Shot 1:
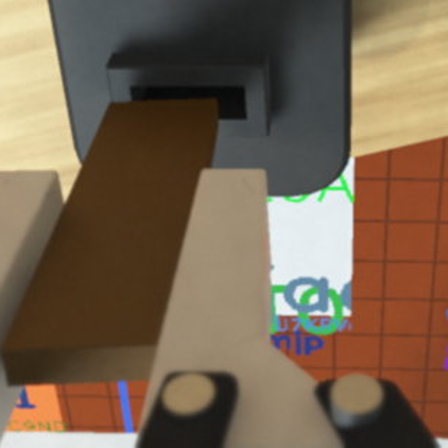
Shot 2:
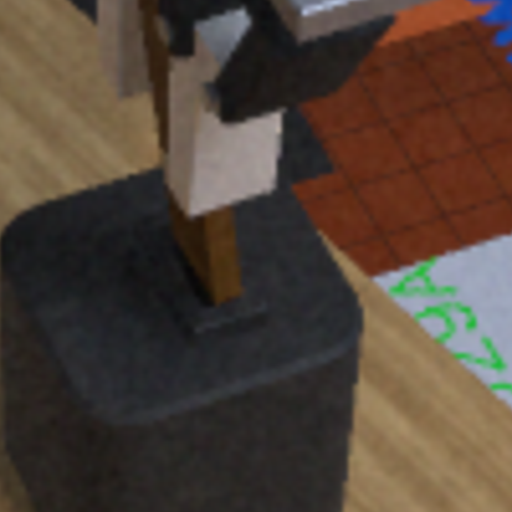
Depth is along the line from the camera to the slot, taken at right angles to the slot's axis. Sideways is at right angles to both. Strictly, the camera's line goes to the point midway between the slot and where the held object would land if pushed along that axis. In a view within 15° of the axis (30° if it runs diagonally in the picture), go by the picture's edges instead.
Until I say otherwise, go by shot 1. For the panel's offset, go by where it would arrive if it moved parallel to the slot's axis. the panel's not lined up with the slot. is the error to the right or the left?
to the left
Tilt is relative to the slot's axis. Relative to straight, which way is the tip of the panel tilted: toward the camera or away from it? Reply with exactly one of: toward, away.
away
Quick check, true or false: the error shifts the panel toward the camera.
False
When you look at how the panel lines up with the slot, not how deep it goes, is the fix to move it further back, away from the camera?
No
